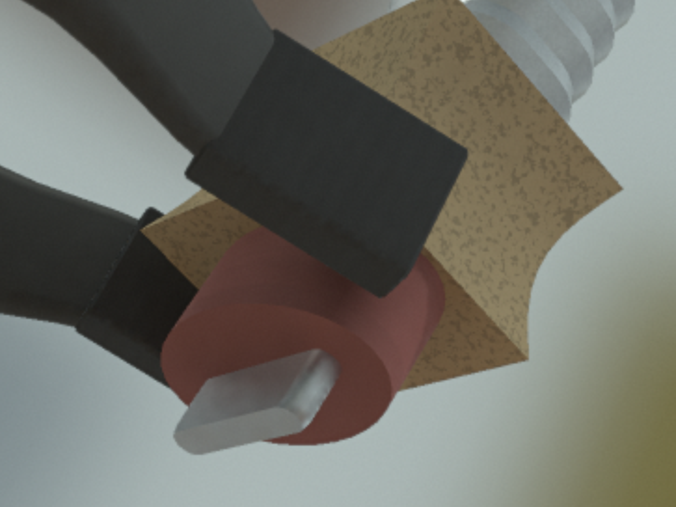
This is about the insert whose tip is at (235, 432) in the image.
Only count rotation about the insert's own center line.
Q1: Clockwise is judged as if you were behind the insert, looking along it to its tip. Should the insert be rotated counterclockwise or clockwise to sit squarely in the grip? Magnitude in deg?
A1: 18° clockwise

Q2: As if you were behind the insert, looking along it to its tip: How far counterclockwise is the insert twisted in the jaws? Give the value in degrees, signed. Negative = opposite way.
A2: 18

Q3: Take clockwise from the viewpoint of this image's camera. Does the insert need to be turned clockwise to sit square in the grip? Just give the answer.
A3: No
